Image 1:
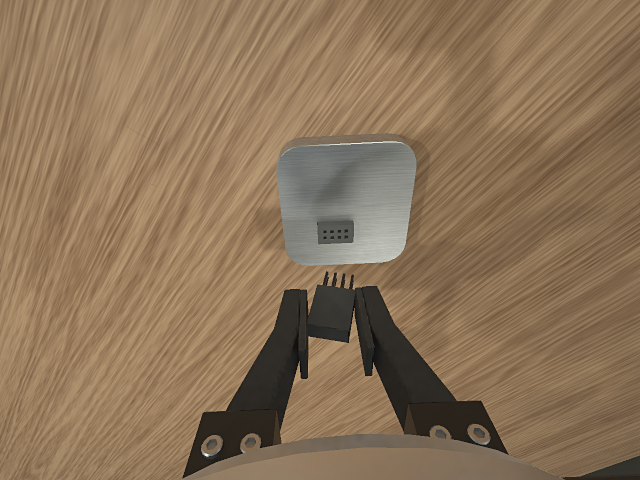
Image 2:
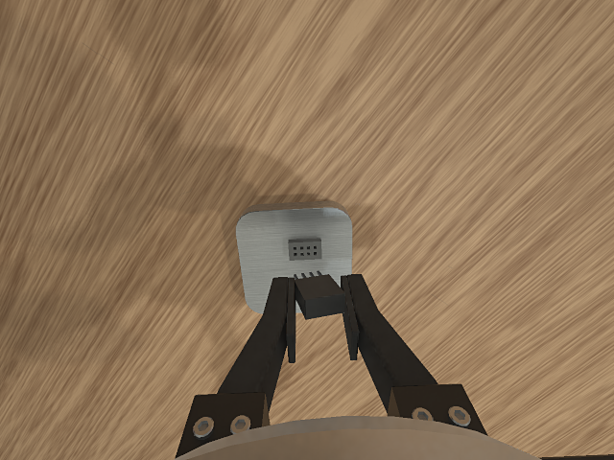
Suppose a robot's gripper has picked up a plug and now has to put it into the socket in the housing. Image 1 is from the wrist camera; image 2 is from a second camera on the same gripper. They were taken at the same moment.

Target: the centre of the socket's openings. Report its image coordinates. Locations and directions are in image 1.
(335, 234)
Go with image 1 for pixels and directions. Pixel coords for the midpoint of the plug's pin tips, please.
(339, 276)
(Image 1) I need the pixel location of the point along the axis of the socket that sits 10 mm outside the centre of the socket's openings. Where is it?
(337, 246)
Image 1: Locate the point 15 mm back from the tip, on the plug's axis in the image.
(333, 306)
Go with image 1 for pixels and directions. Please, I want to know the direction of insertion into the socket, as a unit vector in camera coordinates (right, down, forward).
[-0.03, -0.57, 0.82]
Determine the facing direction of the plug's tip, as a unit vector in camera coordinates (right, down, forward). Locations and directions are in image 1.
[0.20, -0.66, 0.72]
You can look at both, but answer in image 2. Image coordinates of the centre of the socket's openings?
(305, 251)
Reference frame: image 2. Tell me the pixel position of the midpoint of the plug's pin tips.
(306, 277)
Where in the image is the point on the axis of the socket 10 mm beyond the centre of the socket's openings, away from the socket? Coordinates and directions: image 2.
(305, 260)
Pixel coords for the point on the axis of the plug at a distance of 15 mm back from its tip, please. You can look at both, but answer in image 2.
(316, 292)
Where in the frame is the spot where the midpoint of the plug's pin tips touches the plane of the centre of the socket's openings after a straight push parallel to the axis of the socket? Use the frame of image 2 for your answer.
(305, 248)
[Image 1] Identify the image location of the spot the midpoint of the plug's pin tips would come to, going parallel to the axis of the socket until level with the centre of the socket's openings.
(335, 237)
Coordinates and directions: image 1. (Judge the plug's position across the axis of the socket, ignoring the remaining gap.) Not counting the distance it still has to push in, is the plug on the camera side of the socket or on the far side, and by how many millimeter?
On the far side, 1 mm.
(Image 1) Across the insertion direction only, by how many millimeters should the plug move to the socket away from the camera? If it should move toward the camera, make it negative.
-1 mm
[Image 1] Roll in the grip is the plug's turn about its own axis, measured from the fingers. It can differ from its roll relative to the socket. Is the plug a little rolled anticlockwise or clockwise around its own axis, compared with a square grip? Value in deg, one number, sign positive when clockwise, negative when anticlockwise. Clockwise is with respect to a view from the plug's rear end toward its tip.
-1
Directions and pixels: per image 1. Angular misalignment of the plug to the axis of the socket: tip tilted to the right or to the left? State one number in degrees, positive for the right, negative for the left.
14
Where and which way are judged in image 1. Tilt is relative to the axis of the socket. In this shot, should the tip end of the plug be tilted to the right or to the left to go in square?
It should be tilted to the left.
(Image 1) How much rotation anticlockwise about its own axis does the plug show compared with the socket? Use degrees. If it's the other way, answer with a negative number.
-1
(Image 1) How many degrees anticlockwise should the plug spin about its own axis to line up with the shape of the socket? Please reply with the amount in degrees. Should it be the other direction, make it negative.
1
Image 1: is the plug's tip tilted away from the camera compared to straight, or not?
no
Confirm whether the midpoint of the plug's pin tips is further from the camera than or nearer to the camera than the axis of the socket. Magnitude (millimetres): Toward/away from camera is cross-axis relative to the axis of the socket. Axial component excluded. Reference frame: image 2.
1 mm nearer
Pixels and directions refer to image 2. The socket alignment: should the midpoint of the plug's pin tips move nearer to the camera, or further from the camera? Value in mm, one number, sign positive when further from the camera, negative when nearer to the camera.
1
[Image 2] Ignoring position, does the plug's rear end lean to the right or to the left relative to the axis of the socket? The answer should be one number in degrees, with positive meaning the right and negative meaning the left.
14
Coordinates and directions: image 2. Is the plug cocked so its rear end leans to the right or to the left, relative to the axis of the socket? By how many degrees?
14° right
